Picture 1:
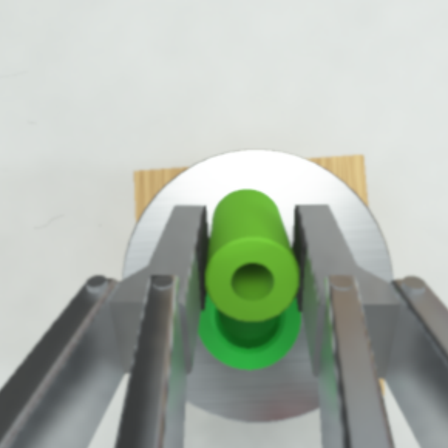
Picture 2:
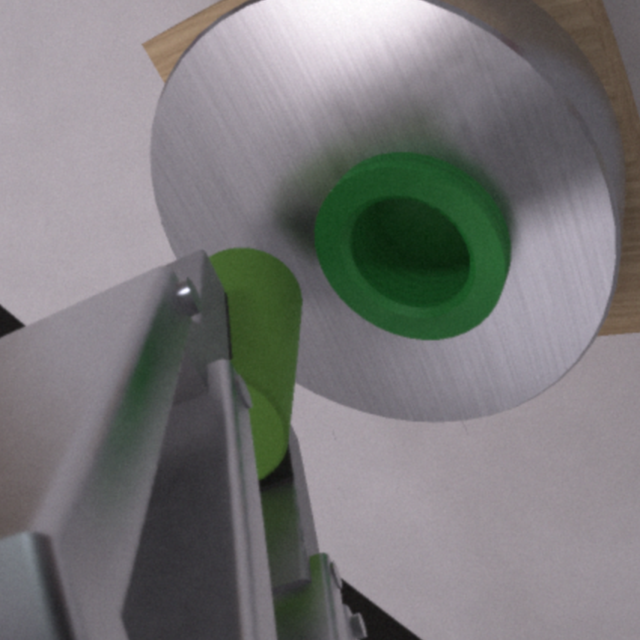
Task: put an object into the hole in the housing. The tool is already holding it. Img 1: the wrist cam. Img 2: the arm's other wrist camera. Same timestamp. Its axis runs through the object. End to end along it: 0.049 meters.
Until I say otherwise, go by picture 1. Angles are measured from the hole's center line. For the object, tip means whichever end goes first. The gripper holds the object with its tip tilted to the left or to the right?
The tip is tilted to the left.

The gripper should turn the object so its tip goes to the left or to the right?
So the tip goes to the right.

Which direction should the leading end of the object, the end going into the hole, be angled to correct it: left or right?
right

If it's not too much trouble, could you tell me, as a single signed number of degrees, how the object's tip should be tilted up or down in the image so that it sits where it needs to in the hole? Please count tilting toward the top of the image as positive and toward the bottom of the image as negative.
-24.3°

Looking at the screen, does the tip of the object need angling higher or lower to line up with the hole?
Lower

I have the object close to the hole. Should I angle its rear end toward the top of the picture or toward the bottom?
Top

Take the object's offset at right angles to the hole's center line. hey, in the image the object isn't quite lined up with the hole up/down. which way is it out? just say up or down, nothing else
up

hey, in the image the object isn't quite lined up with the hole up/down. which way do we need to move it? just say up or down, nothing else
down

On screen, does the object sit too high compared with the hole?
Yes
